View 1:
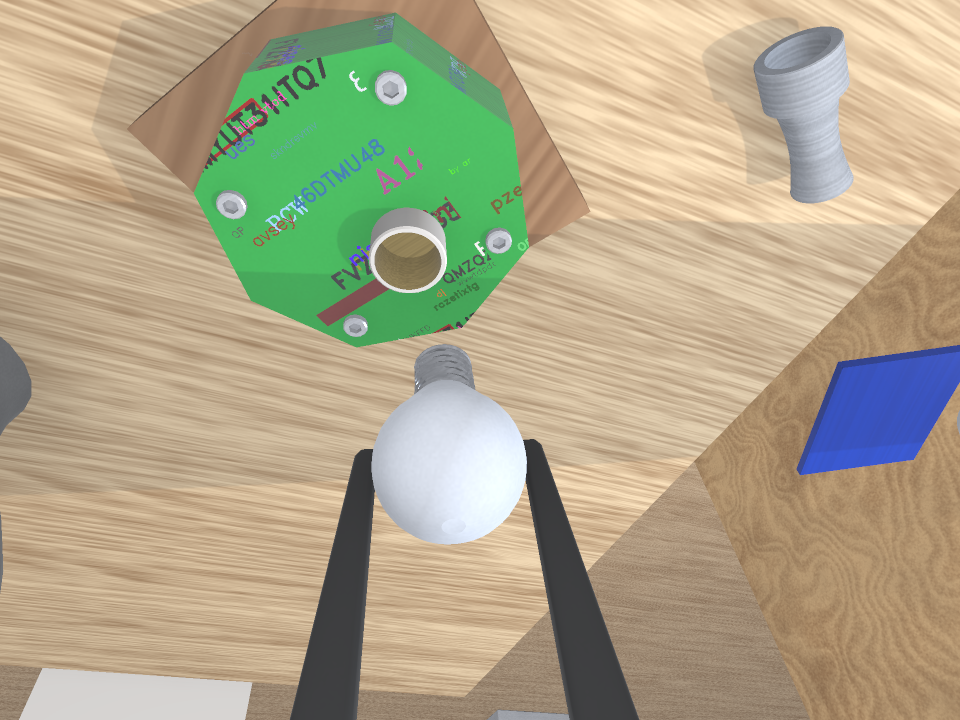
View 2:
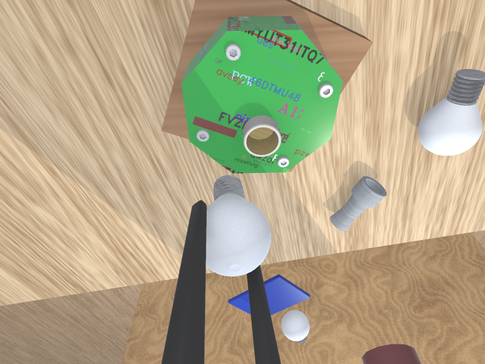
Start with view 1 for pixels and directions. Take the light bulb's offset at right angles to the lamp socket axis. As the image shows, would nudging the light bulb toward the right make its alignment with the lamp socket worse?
Yes
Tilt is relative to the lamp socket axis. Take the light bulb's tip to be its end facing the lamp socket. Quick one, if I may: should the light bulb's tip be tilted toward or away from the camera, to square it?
Toward
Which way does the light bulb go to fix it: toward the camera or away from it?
Toward the camera, 24 mm.
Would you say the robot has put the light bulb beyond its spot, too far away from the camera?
Yes
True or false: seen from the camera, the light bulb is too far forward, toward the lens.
False
